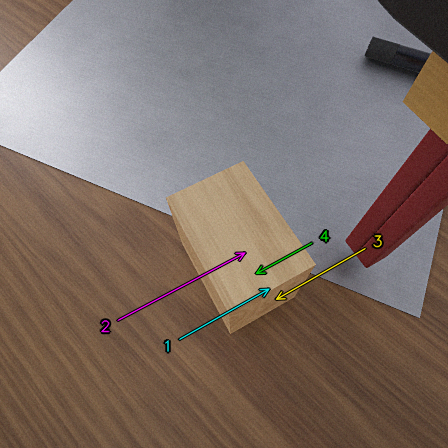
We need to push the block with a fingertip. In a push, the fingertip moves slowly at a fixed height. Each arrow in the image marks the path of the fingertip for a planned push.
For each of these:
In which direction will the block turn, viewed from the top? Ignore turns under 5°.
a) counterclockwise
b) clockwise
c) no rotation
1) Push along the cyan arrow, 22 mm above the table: a
